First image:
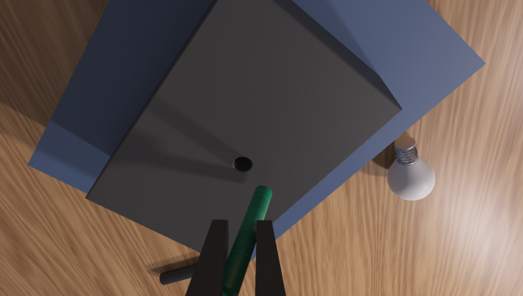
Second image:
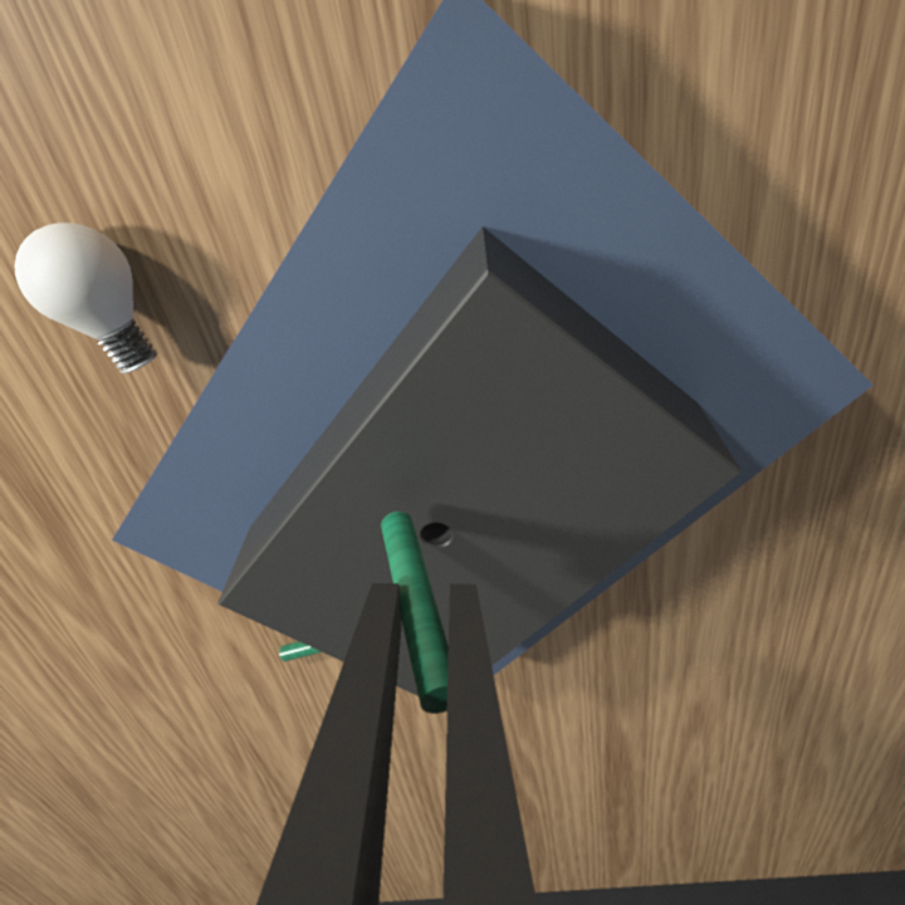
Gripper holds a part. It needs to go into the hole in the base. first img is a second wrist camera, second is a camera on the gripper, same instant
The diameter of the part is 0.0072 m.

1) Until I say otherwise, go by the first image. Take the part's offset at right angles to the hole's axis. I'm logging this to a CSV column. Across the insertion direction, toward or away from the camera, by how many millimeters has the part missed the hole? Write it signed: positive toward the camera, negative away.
-9
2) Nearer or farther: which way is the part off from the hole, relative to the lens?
Farther
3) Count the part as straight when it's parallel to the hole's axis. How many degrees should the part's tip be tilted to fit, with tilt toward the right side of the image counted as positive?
-13.9°
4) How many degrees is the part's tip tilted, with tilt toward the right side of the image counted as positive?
13.9°
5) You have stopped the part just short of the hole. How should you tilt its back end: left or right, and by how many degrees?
Right, 13.9°
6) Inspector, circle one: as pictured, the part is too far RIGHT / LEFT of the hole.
Right
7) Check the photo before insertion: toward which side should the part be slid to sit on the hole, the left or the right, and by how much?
The left, 9 mm
